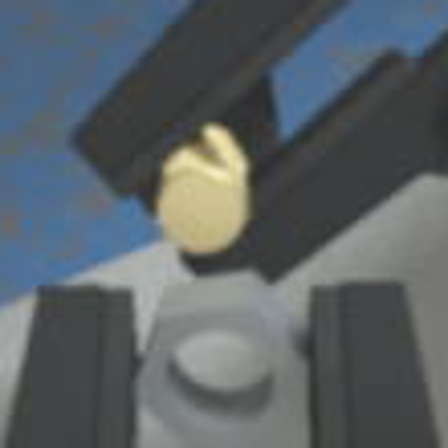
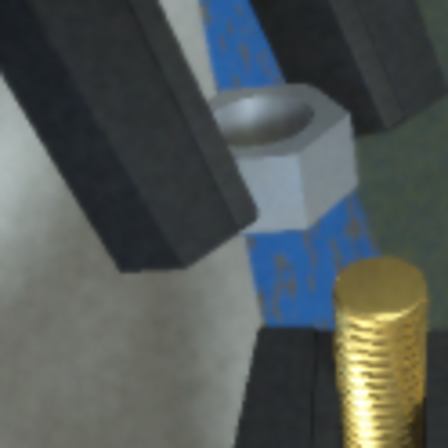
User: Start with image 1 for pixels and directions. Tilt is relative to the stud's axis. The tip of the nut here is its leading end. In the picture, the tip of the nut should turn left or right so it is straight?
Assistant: left
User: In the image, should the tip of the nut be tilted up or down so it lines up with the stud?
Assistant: down
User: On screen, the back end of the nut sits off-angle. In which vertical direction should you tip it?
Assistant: Up
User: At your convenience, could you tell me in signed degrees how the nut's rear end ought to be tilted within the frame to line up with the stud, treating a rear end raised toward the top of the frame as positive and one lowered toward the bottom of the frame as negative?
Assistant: +9°
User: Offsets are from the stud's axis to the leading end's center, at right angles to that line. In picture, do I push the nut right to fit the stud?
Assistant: No
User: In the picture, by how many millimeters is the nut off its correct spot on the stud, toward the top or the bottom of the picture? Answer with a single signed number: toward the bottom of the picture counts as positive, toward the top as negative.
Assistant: +10.4 mm
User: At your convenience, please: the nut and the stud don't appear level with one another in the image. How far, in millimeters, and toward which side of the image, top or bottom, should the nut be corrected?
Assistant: Toward the top, 10.4 mm
